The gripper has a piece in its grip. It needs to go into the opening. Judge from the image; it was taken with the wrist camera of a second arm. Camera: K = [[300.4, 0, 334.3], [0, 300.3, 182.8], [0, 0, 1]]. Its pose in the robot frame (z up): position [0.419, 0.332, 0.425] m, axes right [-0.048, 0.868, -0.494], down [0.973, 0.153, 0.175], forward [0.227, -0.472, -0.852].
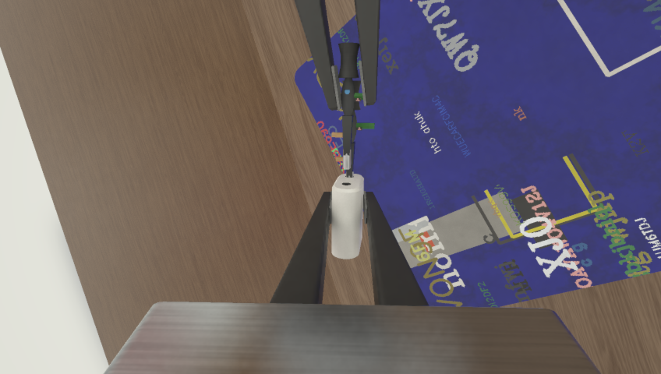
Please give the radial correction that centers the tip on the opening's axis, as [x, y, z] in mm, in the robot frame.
[0.0, 0.1, 0.3]
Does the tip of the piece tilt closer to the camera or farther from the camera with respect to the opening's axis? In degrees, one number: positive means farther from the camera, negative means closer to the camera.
0
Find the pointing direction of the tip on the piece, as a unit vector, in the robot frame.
[1.00, 0.00, -0.08]
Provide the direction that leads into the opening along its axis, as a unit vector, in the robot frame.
[1.00, 0.00, -0.08]
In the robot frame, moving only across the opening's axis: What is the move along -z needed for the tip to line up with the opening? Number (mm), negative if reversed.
-0.3
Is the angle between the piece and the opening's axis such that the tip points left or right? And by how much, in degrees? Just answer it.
0°
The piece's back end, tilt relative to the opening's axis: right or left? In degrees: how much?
0°
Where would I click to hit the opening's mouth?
[346, 183]
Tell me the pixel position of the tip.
[346, 168]
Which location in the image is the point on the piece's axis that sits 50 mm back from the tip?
[348, 70]
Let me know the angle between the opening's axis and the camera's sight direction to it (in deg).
73°
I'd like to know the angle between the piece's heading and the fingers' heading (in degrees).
11°
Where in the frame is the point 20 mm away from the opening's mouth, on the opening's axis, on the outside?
[347, 148]
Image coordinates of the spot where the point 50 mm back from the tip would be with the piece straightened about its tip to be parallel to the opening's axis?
[348, 70]
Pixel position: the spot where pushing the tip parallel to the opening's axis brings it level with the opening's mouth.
[346, 183]
